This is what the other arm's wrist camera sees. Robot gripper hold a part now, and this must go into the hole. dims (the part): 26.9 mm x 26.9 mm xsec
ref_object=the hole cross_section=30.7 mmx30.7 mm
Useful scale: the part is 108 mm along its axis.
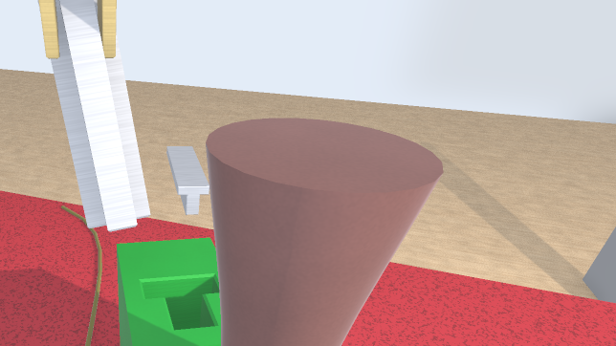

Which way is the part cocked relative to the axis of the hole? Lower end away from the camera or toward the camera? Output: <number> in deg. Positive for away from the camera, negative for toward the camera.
-19
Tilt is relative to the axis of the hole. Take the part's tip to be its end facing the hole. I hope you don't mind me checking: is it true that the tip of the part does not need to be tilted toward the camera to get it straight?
Yes
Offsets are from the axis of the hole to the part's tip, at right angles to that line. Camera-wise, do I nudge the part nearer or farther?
nearer
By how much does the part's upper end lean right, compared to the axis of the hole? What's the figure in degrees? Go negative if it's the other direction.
-11
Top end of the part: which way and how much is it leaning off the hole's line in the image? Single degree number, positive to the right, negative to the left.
-11°
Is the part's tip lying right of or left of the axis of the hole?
Left
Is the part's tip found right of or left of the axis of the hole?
Left
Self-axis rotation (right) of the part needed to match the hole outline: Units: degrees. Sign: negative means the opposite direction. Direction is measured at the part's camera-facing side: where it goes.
-1
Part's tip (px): (120, 224)
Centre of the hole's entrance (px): (185, 300)
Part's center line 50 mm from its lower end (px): (94, 98)
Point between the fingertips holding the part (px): (79, 41)
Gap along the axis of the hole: 20.6 mm
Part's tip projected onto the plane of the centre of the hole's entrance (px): (121, 266)
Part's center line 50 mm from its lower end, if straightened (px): (116, 98)
